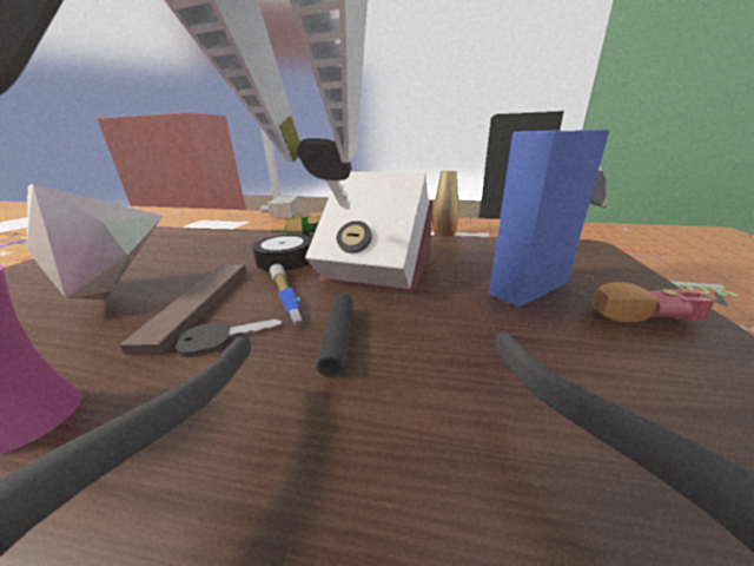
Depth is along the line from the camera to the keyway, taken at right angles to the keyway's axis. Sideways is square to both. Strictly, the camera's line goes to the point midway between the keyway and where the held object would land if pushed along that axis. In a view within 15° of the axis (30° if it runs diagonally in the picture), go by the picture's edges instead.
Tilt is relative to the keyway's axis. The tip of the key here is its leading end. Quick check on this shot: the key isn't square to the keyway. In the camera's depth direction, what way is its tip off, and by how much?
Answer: Away from the camera, 6°
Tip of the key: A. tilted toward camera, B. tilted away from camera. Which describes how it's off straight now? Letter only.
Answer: B
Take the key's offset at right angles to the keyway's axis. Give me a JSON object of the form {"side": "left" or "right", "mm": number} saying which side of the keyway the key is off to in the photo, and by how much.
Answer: {"side": "right", "mm": 4.0}
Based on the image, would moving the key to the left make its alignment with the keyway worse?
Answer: No
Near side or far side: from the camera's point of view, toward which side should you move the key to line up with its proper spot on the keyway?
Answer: Near side
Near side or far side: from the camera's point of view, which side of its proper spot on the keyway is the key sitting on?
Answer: Far side
